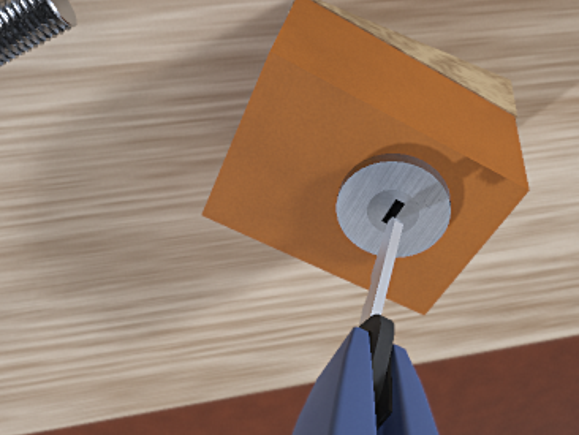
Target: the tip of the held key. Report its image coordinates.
(394, 220)
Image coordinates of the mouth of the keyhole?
(393, 212)
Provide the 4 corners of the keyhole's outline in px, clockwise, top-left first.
(395, 198), (405, 203), (390, 225), (381, 220)
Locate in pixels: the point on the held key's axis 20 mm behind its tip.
(378, 284)
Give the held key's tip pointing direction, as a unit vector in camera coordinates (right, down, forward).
[0.22, -0.83, 0.51]
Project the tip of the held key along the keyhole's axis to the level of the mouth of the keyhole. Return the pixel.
(394, 216)
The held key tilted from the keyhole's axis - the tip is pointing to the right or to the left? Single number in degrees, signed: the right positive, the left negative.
8
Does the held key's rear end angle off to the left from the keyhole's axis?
Yes
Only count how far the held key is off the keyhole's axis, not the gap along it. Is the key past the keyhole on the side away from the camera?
Yes
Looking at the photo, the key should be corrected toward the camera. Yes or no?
Yes
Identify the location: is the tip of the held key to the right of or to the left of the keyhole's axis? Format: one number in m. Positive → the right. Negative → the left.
0.001
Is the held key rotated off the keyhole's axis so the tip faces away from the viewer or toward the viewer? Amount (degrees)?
Toward, 16°
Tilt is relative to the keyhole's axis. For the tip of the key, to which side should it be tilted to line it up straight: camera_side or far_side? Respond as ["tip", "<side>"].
["tip", "far_side"]
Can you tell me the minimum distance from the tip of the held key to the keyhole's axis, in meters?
0.001 m
